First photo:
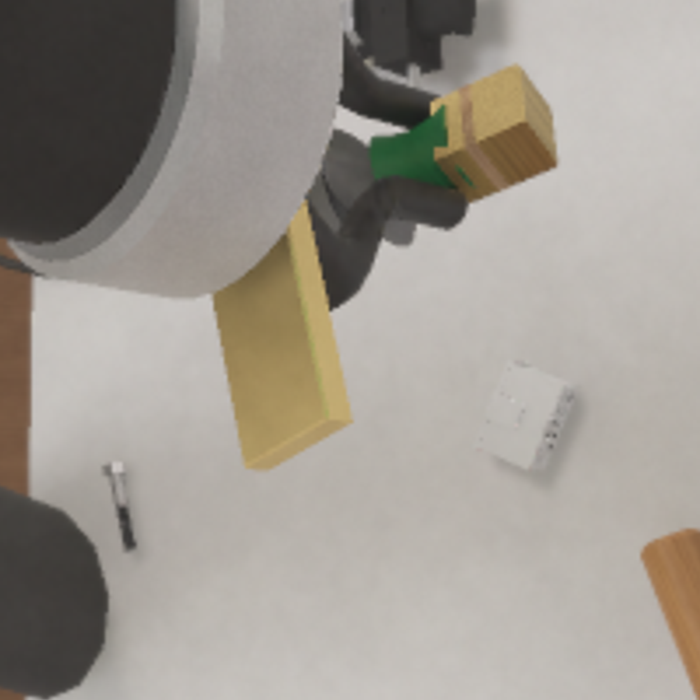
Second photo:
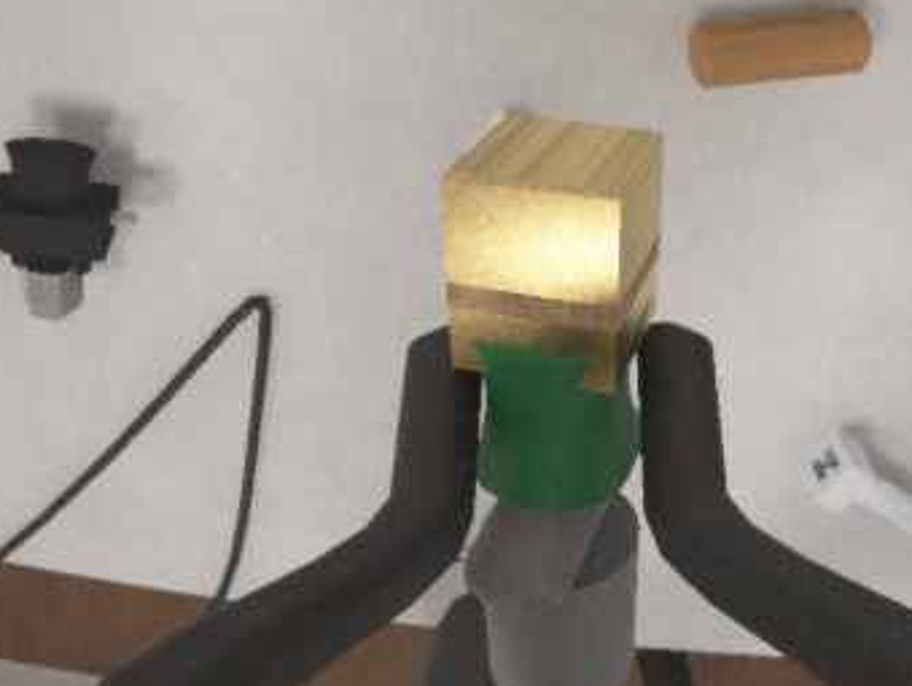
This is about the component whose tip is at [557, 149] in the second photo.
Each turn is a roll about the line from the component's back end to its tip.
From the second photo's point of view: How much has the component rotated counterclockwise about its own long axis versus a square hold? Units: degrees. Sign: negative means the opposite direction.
-17
